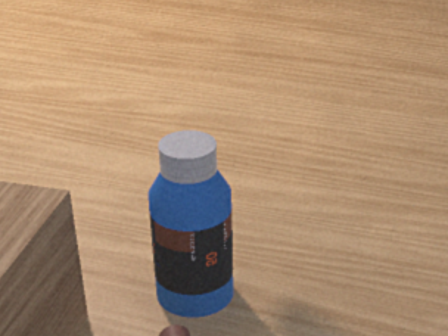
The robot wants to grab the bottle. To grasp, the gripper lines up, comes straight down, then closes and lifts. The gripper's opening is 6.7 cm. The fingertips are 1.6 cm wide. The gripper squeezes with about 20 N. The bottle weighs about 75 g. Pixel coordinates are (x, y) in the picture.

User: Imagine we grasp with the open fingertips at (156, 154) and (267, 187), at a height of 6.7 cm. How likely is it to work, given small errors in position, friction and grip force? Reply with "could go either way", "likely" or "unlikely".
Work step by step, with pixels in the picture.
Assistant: Way in: clear.
The fingers overlap it by 2.4 cm from their tips.
They meet a corner or a slope.
That's too steep for friction to hold.
Answer: unlikely
